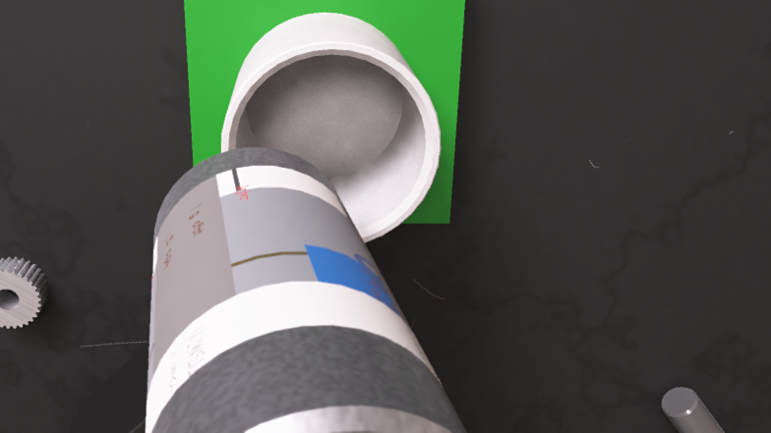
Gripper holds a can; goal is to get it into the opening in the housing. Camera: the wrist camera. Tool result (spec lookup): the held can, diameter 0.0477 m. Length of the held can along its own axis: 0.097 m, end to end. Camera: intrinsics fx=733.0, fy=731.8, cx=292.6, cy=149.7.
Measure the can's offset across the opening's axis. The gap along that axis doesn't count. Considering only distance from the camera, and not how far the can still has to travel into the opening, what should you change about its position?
Move it closer to the camera

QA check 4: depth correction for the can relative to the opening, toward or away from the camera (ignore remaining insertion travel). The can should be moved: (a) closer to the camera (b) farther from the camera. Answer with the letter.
a

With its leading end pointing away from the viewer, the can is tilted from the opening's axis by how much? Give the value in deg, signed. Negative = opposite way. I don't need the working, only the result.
-0.7

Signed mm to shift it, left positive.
-20 mm

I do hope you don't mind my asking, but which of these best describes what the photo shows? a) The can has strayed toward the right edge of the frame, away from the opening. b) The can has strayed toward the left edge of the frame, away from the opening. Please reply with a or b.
b

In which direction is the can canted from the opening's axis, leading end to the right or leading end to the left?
left

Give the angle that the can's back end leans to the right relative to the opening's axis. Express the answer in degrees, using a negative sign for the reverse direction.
9.1
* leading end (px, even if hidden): (251, 233)
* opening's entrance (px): (331, 150)
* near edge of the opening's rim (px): (333, 56)
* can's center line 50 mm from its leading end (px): (278, 352)
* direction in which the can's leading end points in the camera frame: [-0.16, -0.34, 0.93]
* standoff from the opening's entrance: 14 mm
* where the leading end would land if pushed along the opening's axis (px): (253, 210)
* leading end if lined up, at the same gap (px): (333, 170)
